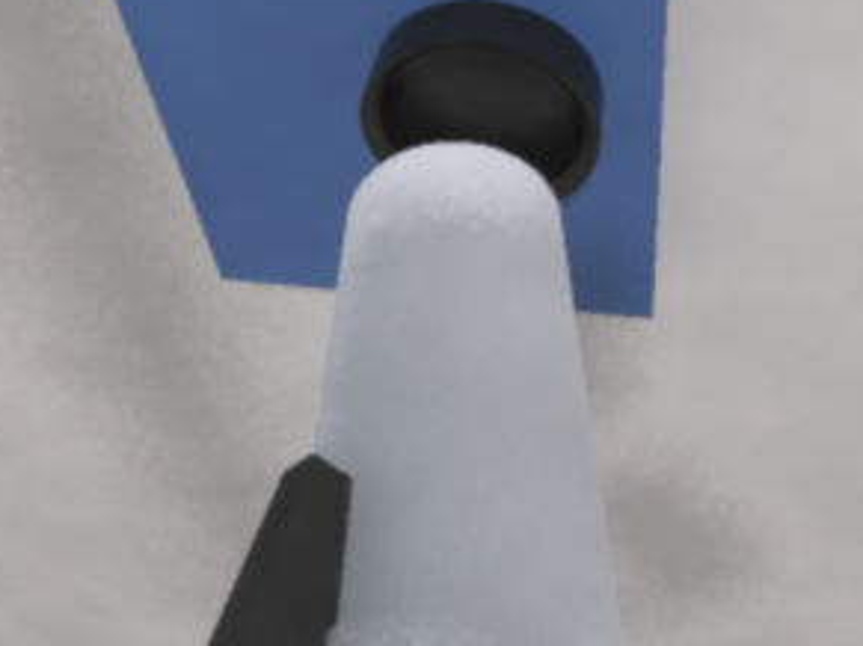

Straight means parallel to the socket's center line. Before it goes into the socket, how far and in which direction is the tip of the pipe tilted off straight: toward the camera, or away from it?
10° away from the camera
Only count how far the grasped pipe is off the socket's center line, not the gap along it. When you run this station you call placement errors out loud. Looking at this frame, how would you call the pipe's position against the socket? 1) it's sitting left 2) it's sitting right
1
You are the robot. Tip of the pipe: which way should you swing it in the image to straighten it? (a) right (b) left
a
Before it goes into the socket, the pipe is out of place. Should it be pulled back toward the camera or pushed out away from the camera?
Pulled back
